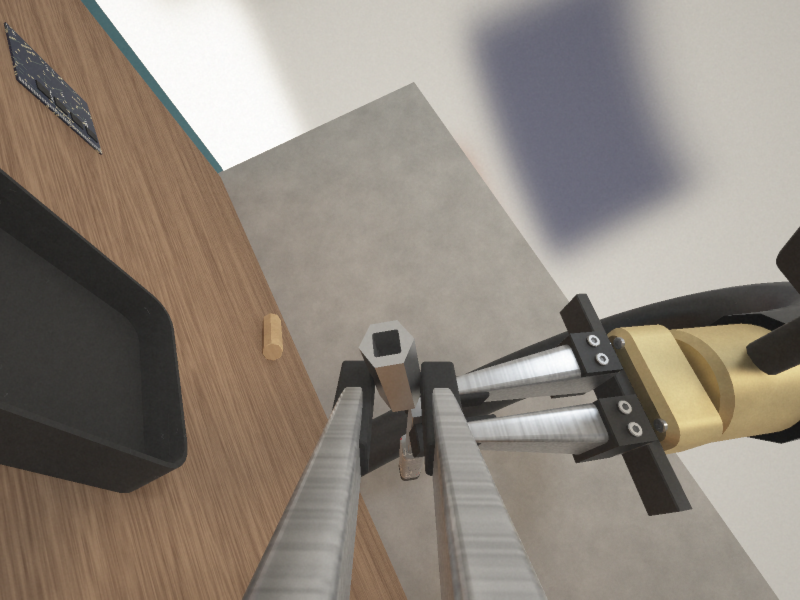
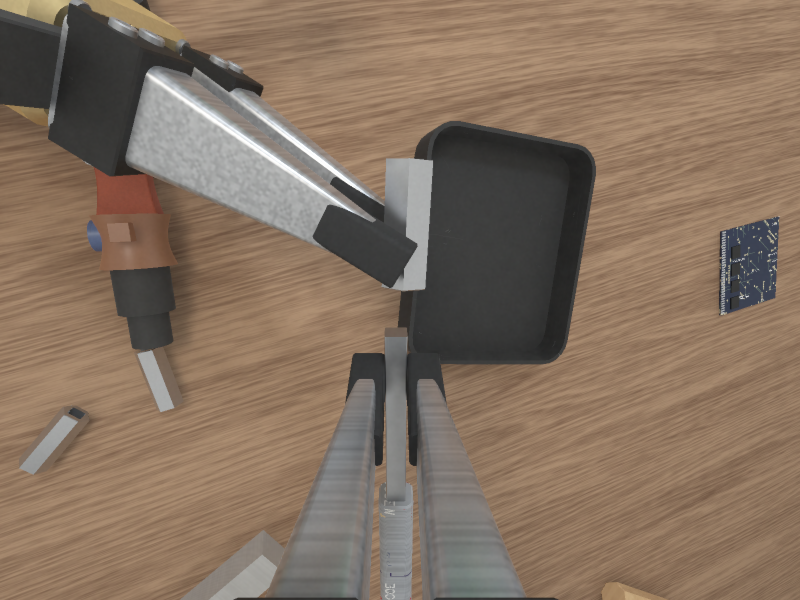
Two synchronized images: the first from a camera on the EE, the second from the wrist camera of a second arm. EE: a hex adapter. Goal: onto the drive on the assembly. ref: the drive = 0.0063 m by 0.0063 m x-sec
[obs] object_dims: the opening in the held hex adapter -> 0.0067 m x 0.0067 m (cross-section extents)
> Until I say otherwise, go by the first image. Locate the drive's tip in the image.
[419, 406]

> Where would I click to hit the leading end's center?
[401, 392]

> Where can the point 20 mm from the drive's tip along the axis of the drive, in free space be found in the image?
[423, 386]

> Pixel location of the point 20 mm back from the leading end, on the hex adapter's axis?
[393, 366]

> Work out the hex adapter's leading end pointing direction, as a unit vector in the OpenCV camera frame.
[0.12, 0.53, 0.84]

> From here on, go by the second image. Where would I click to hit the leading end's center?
[403, 286]

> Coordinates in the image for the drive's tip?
[395, 332]

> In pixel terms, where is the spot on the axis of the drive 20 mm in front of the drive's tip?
[395, 262]

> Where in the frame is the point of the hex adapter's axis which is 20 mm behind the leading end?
[407, 214]

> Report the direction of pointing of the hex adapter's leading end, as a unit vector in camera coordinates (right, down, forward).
[-0.04, 0.97, 0.25]

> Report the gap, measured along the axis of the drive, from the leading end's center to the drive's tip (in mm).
11

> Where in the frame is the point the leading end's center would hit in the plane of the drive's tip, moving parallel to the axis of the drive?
[403, 323]

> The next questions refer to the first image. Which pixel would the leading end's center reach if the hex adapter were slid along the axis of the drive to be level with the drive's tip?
[401, 403]

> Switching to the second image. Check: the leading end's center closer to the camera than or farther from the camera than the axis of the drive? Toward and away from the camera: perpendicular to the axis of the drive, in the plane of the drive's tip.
Farther

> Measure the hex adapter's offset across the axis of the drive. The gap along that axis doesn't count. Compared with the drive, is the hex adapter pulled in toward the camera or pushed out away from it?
Pushed out

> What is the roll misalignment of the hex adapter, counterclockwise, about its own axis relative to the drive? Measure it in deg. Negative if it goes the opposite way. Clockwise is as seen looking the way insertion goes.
-2

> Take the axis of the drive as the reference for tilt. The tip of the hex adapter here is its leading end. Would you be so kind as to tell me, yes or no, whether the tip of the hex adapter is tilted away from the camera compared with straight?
No

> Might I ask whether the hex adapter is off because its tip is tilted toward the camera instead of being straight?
Yes

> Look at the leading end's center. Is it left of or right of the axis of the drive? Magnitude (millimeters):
2 mm right

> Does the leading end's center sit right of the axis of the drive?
Yes

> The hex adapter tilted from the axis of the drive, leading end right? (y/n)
No

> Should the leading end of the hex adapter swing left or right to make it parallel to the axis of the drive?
Right

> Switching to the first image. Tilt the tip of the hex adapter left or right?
Left
